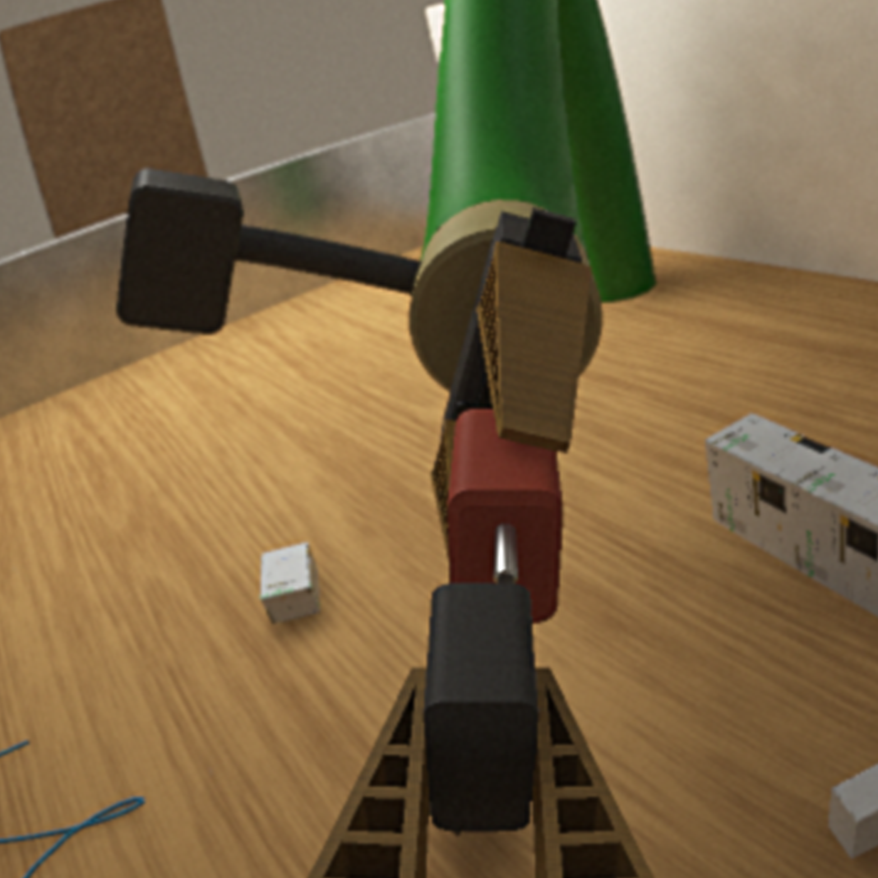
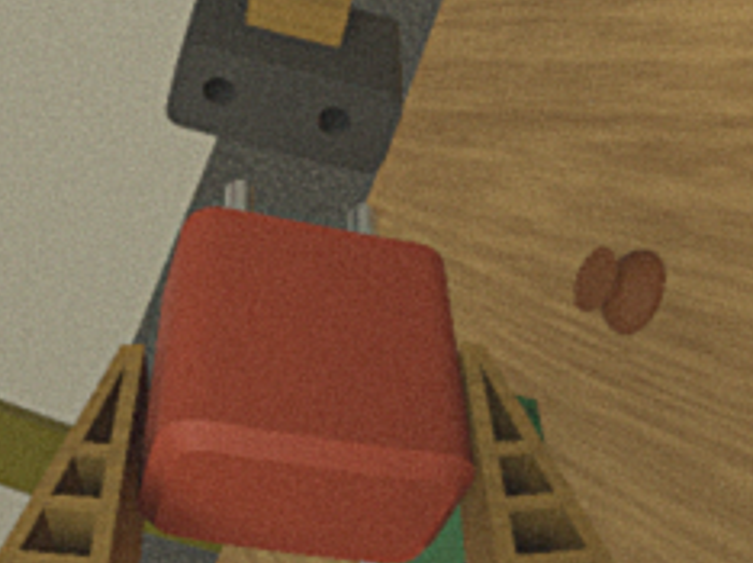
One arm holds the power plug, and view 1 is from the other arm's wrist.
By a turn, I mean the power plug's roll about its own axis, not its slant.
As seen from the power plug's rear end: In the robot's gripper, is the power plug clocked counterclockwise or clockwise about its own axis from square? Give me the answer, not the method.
clockwise

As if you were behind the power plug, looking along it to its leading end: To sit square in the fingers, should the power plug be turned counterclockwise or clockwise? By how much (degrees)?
15° counterclockwise

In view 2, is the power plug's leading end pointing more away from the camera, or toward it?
away
